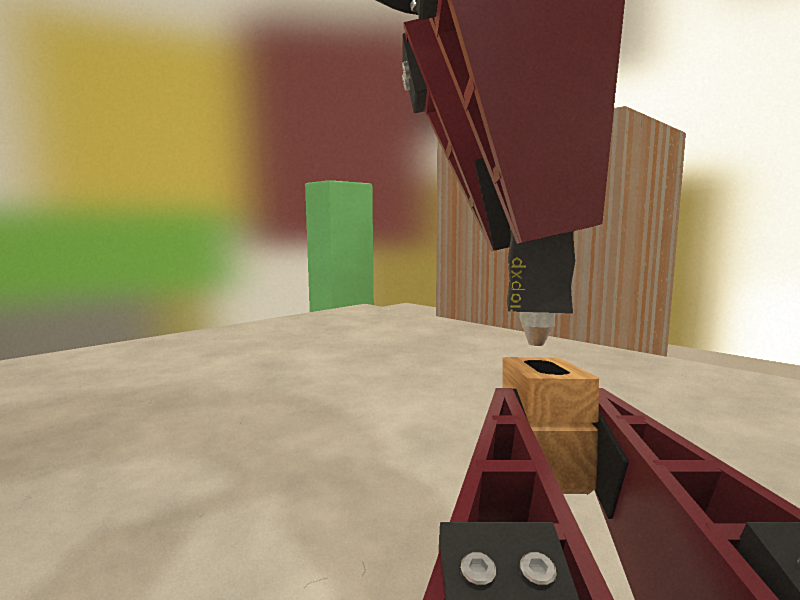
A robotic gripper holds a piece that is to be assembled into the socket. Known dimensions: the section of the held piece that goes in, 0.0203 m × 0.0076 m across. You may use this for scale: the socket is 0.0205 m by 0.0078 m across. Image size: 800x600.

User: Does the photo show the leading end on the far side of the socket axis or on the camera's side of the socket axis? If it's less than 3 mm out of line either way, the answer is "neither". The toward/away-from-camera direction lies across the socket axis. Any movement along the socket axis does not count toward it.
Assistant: camera's side
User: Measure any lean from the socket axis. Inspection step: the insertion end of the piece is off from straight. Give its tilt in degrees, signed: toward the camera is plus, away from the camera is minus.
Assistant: -3°
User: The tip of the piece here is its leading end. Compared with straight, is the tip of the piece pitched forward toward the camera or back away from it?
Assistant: The tip is pitched back away from the camera.
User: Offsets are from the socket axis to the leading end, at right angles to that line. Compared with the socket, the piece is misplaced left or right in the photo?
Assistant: Left
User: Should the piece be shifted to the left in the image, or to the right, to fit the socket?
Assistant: It should be shifted to the right.
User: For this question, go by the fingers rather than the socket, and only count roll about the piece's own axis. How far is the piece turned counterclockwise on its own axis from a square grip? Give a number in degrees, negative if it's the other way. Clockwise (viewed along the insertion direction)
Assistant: -11
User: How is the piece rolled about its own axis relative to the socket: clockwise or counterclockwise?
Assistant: clockwise
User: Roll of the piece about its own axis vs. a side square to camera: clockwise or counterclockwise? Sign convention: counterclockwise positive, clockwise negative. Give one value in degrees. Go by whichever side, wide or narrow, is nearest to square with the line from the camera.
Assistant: +4
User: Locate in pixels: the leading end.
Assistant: (535, 342)
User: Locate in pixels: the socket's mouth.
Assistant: (545, 366)
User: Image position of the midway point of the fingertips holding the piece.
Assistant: (538, 239)
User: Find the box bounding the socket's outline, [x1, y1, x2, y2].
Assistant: [523, 359, 570, 374]
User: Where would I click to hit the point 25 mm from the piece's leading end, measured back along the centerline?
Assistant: (538, 241)
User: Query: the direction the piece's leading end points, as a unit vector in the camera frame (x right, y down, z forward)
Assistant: [-0.01, 0.99, 0.10]
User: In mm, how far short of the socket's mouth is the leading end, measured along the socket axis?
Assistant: 6.8 mm
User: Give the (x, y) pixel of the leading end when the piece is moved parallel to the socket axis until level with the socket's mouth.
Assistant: (534, 369)
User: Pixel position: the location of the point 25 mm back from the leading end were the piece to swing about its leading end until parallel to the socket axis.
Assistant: (536, 242)
